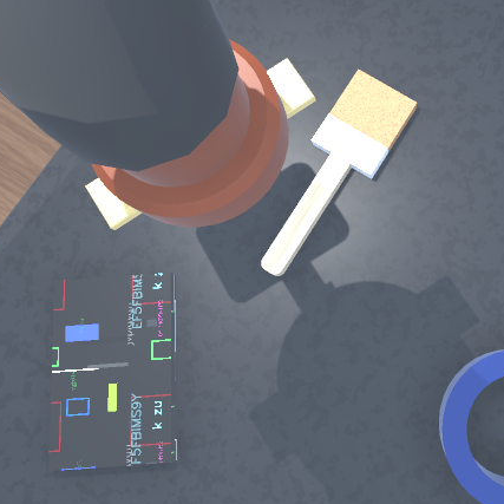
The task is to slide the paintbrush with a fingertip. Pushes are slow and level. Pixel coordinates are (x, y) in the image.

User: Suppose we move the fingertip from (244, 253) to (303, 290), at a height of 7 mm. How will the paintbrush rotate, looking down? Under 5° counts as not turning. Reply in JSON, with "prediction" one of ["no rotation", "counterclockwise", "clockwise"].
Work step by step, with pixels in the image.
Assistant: In the image, it goes mostly right.
The center of mass is at (343, 156).
The push's line passes below the center of mass.
Pushing right, below the center of mass, turns it counterclockwise.
Answer: {"prediction": "counterclockwise"}
